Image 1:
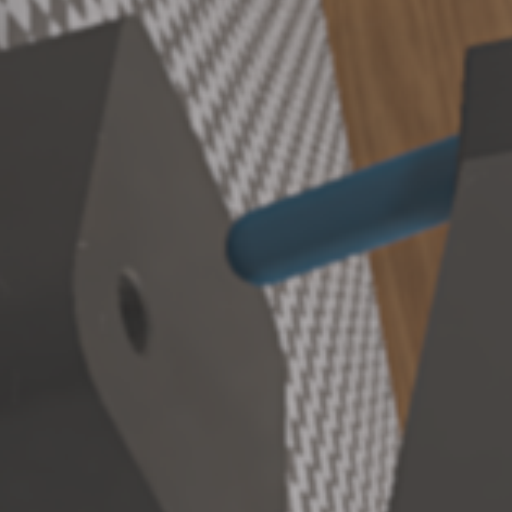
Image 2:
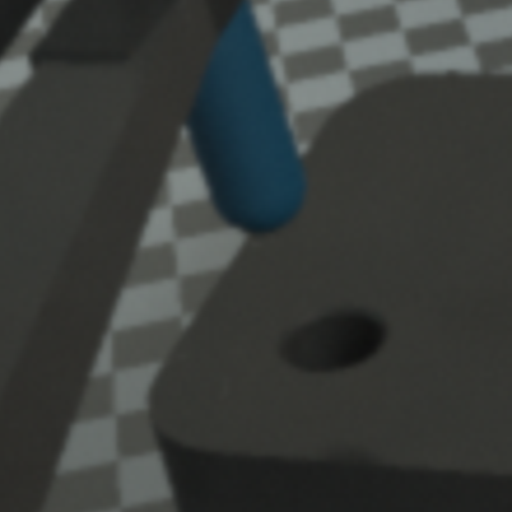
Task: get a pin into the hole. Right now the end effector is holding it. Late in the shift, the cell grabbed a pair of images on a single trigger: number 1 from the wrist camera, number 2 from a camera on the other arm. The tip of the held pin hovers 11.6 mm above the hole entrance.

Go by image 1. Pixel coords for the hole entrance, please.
(136,312)

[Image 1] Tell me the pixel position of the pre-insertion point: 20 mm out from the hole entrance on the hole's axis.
(314,264)

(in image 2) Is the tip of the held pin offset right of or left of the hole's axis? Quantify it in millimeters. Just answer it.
3 mm left

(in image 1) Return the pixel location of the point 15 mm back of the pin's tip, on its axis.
(359,211)

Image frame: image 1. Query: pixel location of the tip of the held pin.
(228,259)

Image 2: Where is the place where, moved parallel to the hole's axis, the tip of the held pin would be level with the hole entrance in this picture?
(296,335)

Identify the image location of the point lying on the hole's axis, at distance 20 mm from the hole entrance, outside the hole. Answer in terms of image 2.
(289,144)

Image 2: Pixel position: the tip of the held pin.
(271,225)

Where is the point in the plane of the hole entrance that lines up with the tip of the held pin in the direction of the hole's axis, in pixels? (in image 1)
(124,288)

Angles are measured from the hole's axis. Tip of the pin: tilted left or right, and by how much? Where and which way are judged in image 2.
Right by 5°

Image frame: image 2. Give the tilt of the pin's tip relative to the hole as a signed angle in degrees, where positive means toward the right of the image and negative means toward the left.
+5°

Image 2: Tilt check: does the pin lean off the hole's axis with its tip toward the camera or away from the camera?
Toward

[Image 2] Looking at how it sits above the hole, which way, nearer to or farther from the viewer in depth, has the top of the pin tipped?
Away from the viewer

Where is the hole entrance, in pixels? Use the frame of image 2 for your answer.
(333,338)

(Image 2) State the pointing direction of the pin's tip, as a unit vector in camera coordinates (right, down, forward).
[0.21, 0.83, 0.52]

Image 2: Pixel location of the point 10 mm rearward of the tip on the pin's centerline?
(238,126)
